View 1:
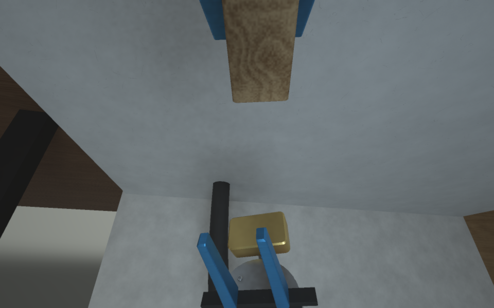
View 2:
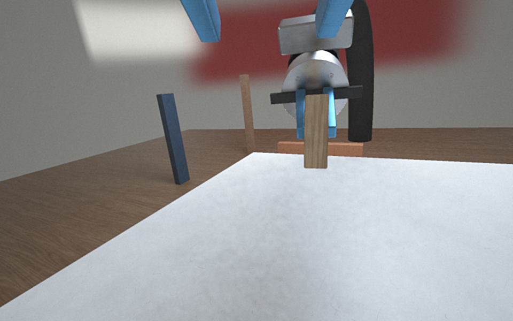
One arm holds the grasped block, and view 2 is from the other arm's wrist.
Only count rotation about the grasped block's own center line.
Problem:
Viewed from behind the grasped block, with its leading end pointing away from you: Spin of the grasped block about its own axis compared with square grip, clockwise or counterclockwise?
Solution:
Counterclockwise

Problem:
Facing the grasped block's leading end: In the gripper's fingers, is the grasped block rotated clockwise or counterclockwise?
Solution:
Clockwise

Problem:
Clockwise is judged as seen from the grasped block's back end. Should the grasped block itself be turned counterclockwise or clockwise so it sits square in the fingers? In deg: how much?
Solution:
2° clockwise
